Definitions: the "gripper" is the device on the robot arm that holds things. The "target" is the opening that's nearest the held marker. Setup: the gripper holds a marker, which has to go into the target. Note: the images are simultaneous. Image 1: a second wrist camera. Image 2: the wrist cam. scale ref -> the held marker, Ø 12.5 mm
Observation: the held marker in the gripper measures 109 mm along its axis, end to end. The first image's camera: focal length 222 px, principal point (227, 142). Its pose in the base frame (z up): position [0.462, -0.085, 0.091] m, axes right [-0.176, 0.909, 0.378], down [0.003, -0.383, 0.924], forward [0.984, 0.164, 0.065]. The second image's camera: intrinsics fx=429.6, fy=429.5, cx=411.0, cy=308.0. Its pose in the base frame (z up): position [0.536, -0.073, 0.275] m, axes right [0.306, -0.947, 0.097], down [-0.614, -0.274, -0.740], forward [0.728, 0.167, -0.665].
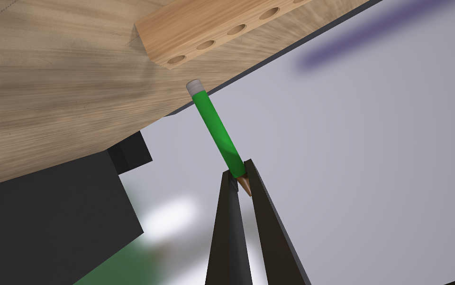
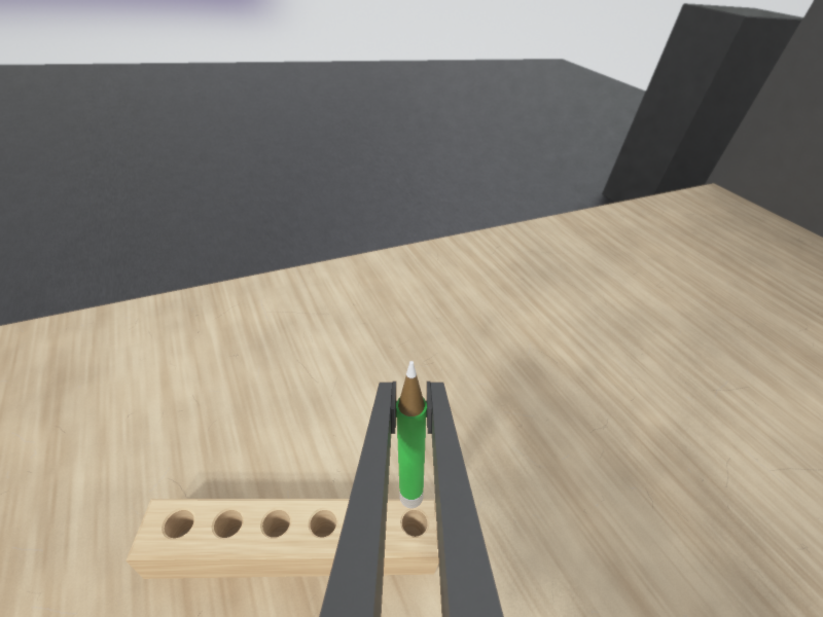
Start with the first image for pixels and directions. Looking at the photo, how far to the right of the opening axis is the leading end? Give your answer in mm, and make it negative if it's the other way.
5

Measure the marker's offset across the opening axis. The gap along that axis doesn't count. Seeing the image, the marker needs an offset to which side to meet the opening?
The left
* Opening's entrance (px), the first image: (176, 60)
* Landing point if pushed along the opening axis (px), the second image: (408, 511)

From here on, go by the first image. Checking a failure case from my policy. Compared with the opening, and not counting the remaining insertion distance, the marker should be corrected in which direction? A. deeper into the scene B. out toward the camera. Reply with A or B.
B

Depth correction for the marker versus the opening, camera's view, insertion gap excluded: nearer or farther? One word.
nearer
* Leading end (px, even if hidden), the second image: (411, 497)

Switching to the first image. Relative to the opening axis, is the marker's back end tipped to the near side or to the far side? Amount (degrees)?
1° to the near side

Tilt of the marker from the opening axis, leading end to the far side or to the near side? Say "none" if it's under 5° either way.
none
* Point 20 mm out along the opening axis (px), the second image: (418, 506)
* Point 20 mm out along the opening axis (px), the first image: (186, 85)
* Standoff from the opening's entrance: 18 mm
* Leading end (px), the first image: (192, 82)
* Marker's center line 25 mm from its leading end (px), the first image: (206, 110)
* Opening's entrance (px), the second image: (414, 522)
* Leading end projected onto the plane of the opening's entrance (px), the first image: (183, 60)
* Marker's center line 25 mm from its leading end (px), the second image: (411, 474)
